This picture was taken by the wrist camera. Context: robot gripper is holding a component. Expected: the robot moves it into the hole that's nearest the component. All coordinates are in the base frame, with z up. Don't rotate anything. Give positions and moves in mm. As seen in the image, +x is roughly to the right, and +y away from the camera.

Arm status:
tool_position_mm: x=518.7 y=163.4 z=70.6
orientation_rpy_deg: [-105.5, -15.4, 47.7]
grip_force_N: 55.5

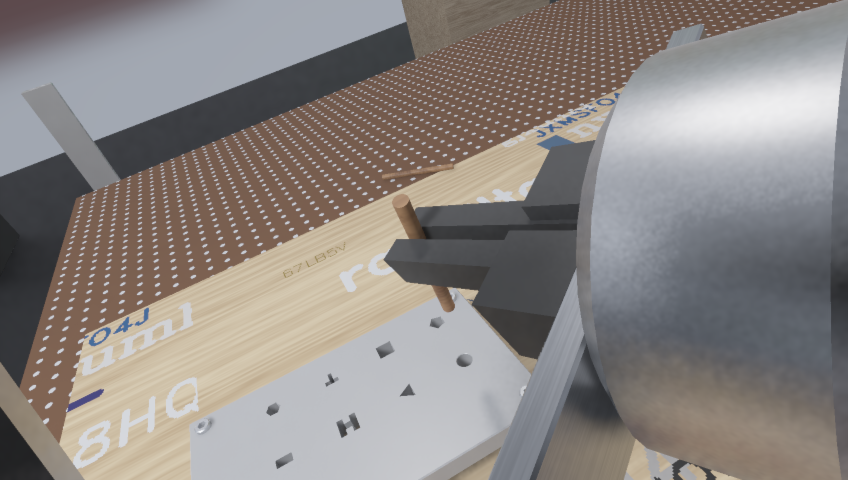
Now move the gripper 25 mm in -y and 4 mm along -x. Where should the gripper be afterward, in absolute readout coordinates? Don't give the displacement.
x=514.7 y=138.4 z=70.6
